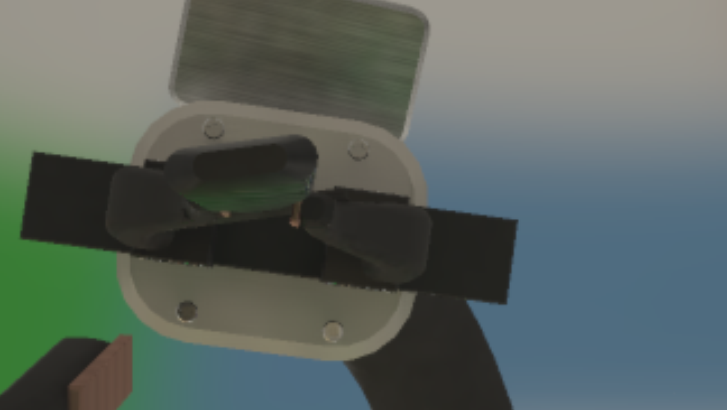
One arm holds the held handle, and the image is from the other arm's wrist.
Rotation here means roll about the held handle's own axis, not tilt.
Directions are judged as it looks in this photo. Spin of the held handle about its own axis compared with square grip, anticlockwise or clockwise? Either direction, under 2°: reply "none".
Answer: Anticlockwise

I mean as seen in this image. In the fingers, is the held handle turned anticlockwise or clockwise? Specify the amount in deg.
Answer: 15.5° anticlockwise

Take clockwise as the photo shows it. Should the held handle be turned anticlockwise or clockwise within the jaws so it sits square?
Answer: Clockwise

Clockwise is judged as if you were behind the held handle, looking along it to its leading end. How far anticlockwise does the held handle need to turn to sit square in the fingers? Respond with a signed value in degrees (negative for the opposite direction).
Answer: 15.5
